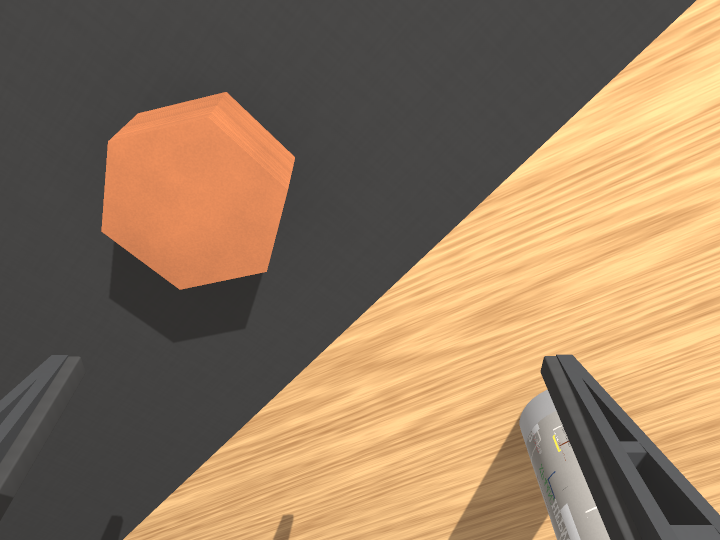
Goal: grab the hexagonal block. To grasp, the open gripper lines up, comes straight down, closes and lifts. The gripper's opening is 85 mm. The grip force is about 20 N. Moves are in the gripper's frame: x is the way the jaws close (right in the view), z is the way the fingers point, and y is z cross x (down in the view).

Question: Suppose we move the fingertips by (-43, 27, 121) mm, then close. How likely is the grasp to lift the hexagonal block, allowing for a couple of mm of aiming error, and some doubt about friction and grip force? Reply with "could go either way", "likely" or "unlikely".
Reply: likely
